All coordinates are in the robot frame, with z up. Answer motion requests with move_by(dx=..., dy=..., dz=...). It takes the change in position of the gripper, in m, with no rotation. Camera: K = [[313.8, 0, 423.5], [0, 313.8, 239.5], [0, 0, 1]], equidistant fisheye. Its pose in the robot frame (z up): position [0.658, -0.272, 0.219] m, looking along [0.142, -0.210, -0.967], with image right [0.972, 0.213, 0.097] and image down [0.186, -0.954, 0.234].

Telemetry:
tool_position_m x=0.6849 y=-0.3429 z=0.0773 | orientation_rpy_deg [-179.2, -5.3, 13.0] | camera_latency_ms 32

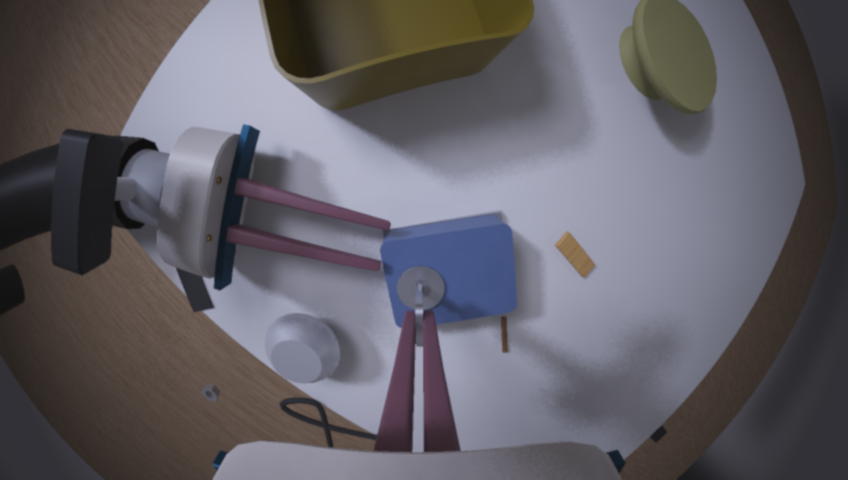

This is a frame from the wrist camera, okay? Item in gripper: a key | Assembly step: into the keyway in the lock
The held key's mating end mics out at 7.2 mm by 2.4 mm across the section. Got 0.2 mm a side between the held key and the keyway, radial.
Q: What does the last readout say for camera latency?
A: 32 ms
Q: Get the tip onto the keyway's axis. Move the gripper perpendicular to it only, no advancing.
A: move_by(dx=0.0007, dy=-0.0017, dz=0.0000)
